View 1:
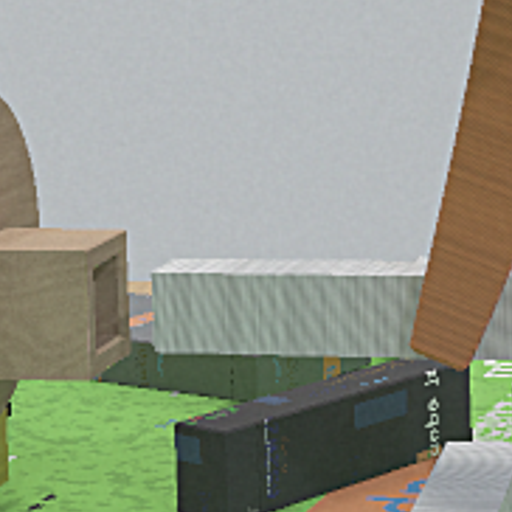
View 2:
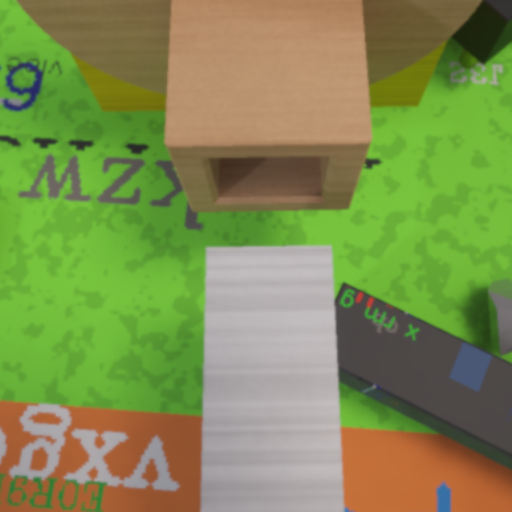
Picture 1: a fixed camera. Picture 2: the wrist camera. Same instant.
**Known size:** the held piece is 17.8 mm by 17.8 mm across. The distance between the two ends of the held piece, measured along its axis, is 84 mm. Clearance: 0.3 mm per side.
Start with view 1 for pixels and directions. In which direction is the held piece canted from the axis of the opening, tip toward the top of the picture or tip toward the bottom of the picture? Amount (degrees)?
0°
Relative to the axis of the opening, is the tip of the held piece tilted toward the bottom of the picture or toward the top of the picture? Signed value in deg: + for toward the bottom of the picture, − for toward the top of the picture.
0
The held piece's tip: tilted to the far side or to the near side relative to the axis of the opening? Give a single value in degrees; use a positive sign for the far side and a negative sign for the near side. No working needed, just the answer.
0
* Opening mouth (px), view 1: (109, 303)
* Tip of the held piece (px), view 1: (164, 304)
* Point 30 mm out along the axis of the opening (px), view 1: (235, 305)
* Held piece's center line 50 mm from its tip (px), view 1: (379, 308)
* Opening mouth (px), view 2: (269, 182)
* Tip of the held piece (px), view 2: (269, 262)
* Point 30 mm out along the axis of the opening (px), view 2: (272, 372)
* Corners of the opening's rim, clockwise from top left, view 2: (207, 160), (330, 158), (322, 200), (218, 202)
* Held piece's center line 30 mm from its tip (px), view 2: (272, 471)
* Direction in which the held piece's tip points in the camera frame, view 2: [-0.01, -0.94, 0.33]
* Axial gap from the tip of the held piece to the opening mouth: 13.4 mm
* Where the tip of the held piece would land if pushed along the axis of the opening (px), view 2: (268, 182)
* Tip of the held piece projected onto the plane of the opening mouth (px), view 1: (108, 303)
